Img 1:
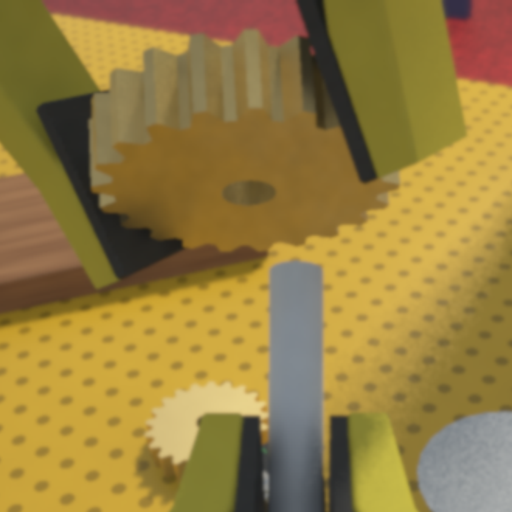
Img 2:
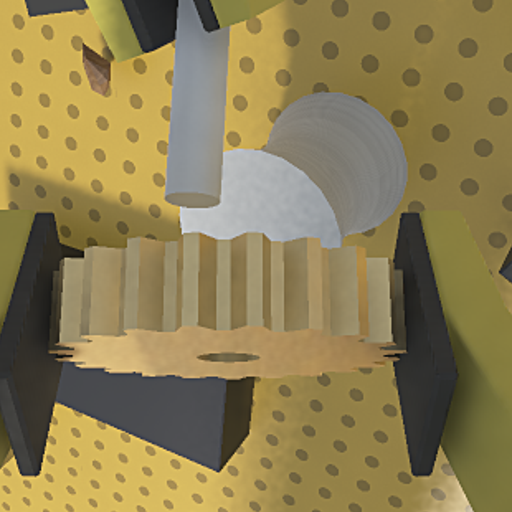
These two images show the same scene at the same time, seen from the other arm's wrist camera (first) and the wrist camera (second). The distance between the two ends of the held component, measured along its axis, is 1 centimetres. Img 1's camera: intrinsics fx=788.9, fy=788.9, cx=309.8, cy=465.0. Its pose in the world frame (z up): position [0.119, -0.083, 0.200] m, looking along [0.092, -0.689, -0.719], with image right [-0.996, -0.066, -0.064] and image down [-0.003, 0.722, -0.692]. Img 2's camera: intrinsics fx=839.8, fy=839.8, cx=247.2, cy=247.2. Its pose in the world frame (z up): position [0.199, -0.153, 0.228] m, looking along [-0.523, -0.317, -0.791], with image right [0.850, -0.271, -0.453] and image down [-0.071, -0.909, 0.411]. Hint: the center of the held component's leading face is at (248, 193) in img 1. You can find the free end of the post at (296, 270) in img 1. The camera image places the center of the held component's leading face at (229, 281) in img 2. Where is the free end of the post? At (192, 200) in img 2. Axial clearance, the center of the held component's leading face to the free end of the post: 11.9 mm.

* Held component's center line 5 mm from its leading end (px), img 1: (247, 161)
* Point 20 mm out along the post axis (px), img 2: (183, 344)
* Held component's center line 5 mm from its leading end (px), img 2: (228, 319)
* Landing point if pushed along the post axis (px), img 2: (233, 193)
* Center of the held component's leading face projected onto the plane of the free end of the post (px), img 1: (248, 271)
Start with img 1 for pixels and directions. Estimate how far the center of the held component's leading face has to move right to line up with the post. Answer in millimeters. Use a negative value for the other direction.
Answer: 7.0
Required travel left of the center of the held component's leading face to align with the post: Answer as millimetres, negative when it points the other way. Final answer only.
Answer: -7.0
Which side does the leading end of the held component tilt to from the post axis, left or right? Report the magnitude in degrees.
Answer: Right, 4°
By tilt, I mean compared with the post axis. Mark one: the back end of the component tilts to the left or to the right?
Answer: left
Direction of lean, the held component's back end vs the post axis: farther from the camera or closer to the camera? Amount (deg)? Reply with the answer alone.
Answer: 0°
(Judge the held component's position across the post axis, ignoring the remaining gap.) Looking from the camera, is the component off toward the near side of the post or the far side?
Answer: Far side
